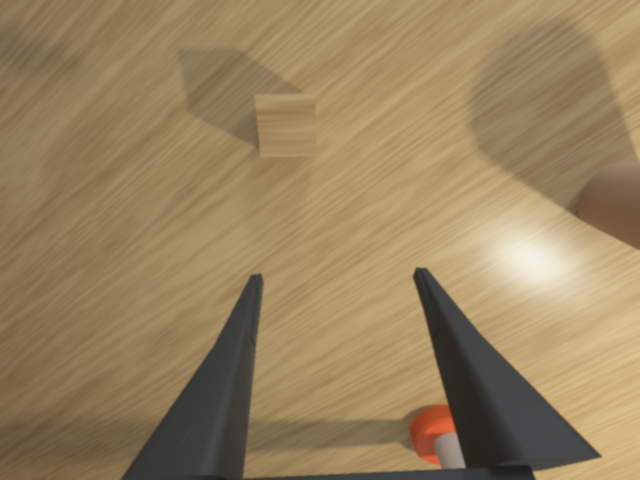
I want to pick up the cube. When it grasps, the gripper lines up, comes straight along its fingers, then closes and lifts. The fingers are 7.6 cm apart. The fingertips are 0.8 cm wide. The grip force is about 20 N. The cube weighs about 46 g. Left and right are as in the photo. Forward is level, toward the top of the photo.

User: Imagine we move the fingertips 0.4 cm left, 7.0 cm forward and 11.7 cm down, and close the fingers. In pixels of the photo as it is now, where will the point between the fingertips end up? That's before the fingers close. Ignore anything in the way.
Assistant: (322, 128)

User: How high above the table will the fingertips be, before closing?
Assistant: 2.2 cm

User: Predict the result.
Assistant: A finger hits the cube on the way in.
